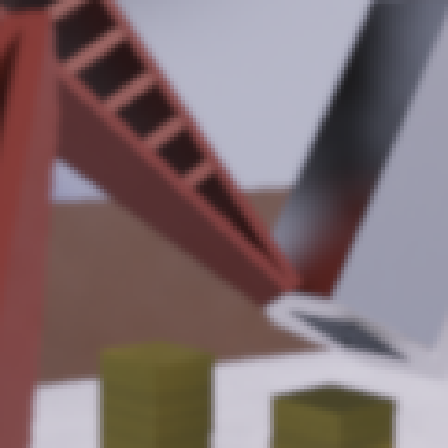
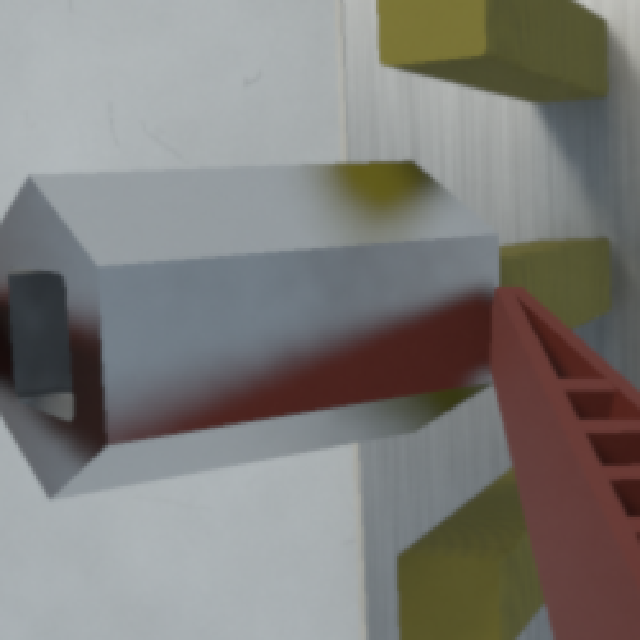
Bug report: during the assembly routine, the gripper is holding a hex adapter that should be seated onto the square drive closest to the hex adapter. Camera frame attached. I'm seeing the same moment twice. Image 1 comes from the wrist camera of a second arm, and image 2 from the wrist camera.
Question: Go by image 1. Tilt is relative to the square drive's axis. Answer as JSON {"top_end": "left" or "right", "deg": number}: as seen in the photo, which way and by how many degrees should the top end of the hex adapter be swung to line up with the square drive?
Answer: {"top_end": "left", "deg": 19}
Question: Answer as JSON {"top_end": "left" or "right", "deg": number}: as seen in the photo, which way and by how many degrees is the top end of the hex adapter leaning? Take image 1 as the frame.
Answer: {"top_end": "right", "deg": 19}
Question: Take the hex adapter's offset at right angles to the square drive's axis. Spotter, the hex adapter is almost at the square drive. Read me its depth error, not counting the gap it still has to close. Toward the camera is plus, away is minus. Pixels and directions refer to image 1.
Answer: +2.0 mm
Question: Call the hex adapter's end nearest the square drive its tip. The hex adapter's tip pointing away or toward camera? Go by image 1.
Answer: toward
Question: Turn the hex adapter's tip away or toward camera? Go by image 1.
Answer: away
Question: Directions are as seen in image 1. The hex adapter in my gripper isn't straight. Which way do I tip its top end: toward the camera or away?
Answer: Toward the camera.
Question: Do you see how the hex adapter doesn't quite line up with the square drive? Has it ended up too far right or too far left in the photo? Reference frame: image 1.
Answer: It's ended up too far right.
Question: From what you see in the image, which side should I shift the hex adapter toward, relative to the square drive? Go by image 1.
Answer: The left
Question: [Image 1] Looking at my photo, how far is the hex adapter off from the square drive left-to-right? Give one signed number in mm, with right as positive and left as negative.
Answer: +1.7 mm
